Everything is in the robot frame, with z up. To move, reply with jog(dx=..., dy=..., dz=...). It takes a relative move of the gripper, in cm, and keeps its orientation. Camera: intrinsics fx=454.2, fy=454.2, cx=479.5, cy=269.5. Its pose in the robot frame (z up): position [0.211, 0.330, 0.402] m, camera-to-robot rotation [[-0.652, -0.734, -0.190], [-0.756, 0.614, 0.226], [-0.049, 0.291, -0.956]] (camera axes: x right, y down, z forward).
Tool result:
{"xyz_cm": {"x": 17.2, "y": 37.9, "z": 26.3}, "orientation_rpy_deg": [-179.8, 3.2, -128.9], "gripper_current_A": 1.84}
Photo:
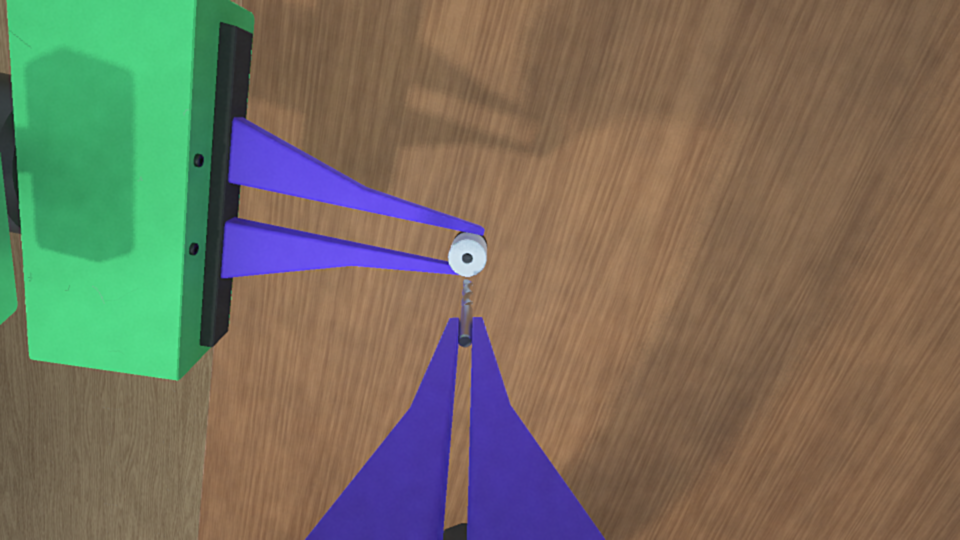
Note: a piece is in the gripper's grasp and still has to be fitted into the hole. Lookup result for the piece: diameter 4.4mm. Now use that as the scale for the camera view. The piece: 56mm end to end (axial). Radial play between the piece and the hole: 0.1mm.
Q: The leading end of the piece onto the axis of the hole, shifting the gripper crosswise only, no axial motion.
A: jog(dx=0.8, dy=-0.6, dz=0.0)
